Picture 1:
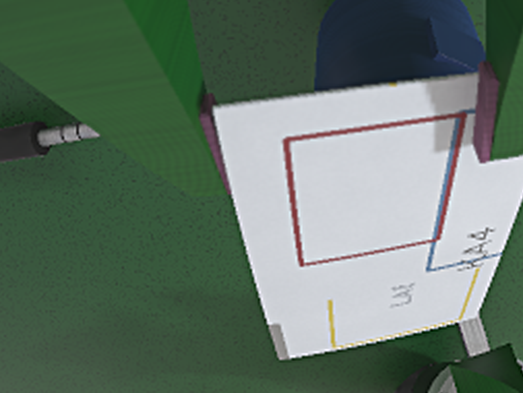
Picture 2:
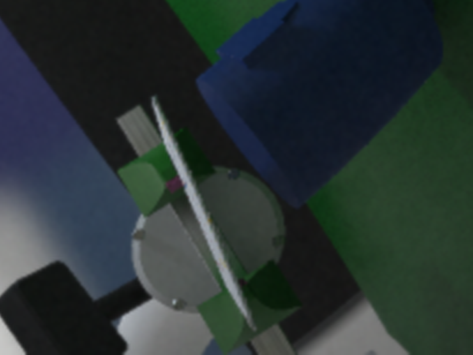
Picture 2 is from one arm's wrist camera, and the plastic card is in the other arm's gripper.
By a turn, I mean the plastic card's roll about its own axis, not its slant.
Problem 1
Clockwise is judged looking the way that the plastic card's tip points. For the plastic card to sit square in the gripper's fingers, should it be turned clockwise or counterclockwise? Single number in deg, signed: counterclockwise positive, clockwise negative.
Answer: -7

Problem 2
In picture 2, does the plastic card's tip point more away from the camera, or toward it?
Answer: toward
